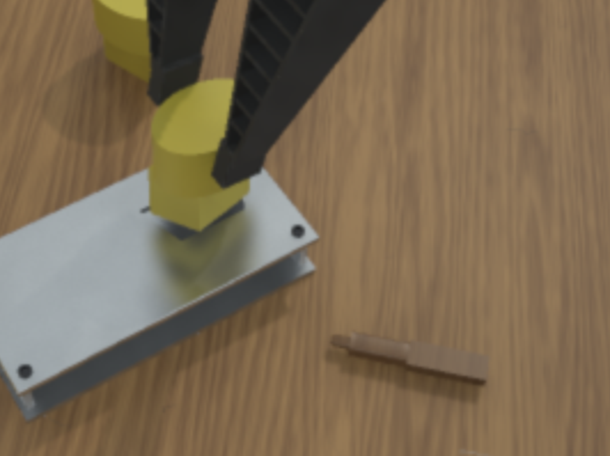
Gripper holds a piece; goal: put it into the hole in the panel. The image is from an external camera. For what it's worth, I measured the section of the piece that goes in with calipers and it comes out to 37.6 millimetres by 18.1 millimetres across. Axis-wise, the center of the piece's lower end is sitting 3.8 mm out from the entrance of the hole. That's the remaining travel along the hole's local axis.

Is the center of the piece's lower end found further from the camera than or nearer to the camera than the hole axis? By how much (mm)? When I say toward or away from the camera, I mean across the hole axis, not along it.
0.2 mm nearer
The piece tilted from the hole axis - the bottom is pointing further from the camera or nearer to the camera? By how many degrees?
7 degrees nearer
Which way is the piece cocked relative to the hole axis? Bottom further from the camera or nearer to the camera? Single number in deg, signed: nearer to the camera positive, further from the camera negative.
7
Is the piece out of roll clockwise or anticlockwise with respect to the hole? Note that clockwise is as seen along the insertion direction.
anticlockwise
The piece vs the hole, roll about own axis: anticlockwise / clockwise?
anticlockwise
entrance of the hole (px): (200, 206)
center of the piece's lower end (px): (206, 200)
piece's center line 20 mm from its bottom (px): (206, 160)
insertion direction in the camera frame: [0.00, 0.56, 0.83]
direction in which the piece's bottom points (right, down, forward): [-0.01, 0.65, 0.76]
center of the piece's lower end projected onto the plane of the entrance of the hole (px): (206, 206)
